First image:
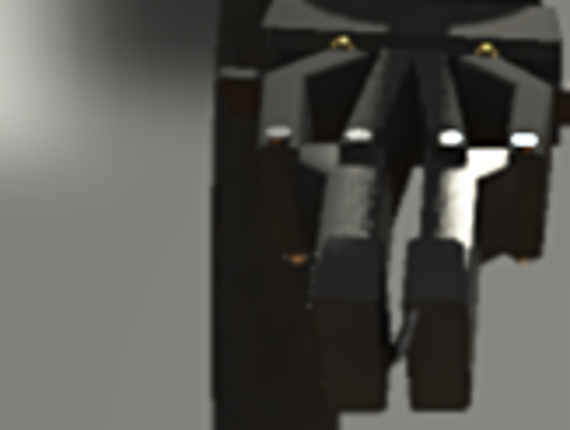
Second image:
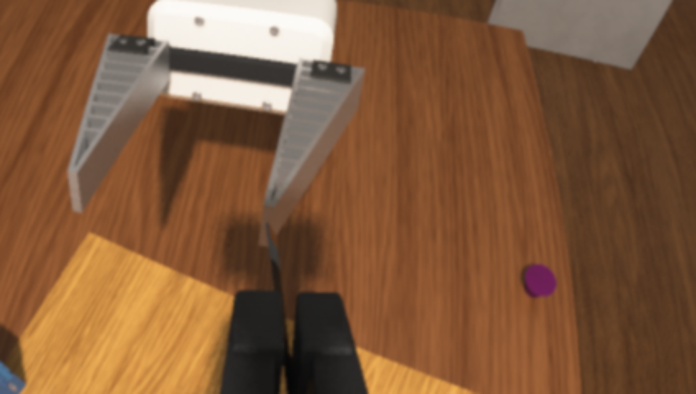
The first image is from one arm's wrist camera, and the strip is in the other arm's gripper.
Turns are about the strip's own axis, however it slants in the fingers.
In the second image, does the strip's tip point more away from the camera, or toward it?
Away

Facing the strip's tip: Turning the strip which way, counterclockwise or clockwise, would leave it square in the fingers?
Counterclockwise

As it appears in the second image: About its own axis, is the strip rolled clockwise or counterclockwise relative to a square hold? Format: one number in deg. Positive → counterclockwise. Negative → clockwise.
18
